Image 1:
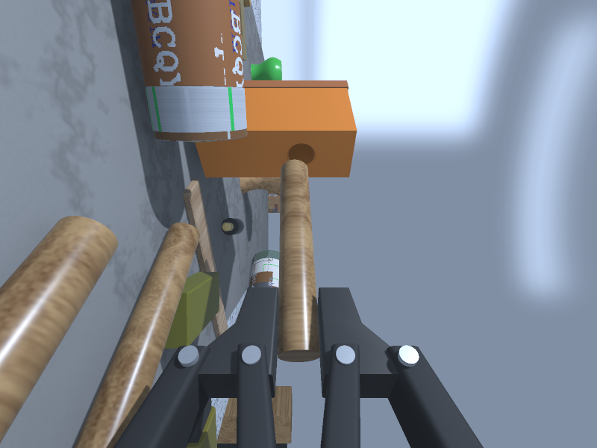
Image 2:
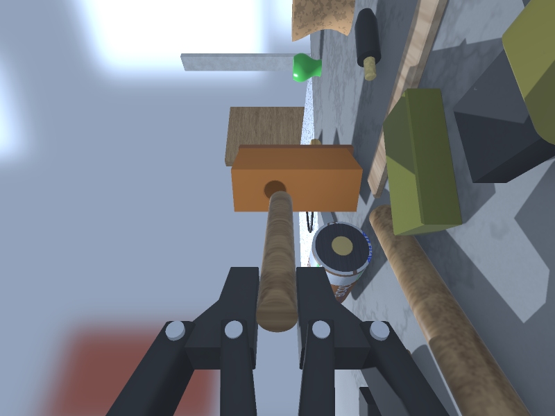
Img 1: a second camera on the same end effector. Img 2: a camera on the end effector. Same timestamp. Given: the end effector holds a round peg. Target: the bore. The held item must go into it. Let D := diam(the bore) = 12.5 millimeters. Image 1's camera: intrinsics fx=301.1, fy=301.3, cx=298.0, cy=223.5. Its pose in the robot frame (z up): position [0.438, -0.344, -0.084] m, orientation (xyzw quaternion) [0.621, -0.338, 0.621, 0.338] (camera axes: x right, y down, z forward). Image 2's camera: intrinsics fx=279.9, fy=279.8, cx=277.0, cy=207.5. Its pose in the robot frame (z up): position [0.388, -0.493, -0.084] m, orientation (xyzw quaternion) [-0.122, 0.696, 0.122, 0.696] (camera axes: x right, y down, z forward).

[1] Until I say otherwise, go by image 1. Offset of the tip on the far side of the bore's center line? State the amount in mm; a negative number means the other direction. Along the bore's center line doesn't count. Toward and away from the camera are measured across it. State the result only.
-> -0.7

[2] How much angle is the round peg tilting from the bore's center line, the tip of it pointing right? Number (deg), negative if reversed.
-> -2

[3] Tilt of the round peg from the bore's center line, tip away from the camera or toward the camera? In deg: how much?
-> Toward, 2°
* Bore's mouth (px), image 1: (301,155)
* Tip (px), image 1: (294,170)
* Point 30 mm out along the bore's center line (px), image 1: (301,199)
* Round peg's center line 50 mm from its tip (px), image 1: (296,266)
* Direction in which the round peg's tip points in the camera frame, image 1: [-0.03, -0.78, 0.63]
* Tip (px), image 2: (280,201)
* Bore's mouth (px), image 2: (275,191)
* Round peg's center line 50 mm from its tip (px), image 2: (278,256)
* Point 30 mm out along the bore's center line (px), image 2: (274,217)
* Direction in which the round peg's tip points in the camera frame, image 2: [0.03, -0.44, 0.90]
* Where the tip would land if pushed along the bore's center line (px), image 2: (280,192)
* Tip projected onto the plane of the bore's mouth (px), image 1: (294,154)

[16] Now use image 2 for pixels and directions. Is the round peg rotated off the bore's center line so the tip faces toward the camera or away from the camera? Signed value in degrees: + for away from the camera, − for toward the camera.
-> +2

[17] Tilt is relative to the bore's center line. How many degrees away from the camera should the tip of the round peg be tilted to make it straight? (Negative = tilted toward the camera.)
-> -2°
